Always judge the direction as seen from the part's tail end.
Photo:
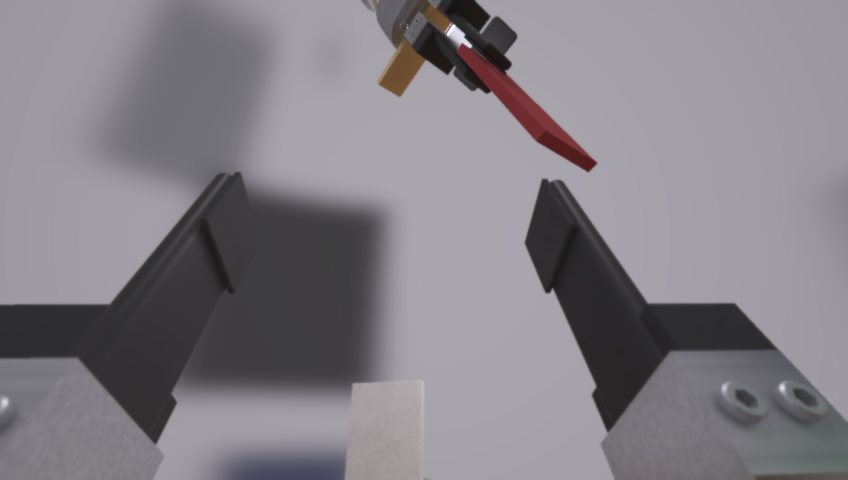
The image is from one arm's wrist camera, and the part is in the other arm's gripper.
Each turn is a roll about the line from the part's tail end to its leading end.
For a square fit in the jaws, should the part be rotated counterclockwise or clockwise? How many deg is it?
counterclockwise, 4.5 deg
